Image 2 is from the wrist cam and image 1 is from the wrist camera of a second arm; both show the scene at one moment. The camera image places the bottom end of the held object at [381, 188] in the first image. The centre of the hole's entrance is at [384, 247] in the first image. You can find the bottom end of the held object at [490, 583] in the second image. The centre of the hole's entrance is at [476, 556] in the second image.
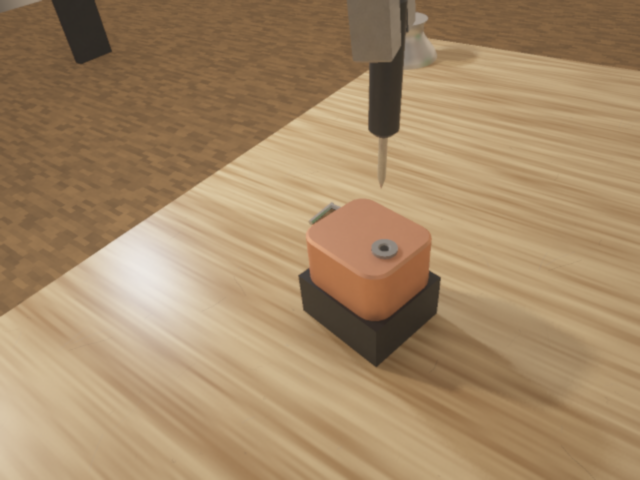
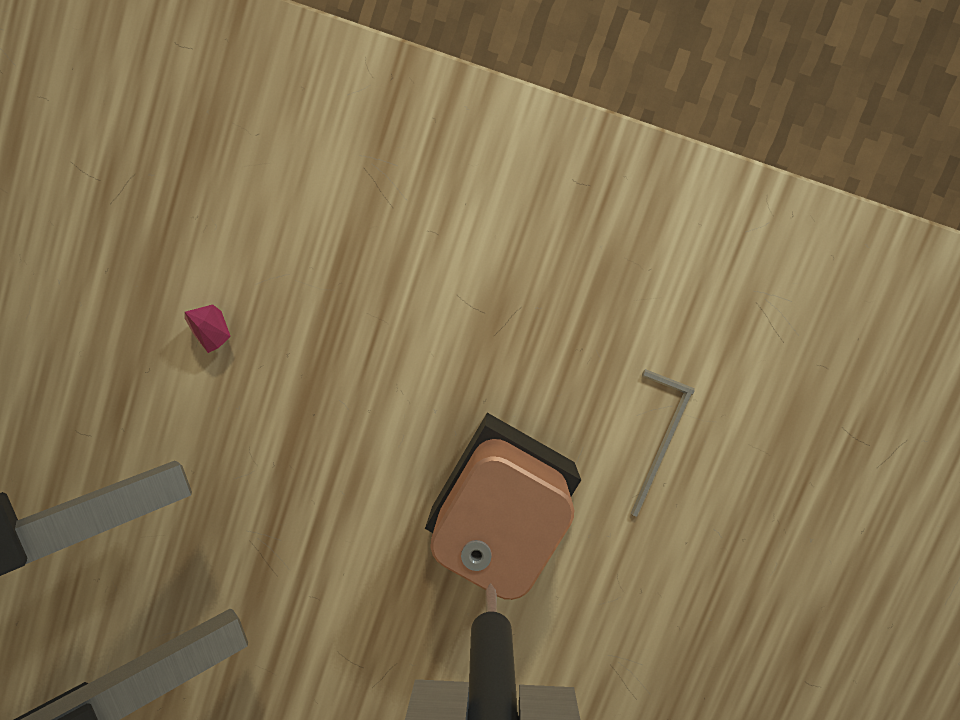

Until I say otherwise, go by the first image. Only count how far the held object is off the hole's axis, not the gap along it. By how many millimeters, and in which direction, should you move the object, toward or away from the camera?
6.8 mm toward the camera

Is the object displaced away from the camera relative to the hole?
Yes

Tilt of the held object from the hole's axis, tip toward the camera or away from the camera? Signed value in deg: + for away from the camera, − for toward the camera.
-2

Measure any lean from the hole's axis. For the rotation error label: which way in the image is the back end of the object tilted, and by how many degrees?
Right, 2°
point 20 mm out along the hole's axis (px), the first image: [384, 211]
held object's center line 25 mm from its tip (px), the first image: [383, 134]
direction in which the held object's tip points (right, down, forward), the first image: [0.04, 0.78, 0.63]
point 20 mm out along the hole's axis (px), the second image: [473, 581]
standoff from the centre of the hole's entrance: 27.4 mm
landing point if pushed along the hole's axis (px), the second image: [492, 549]
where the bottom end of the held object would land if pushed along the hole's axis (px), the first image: [380, 237]
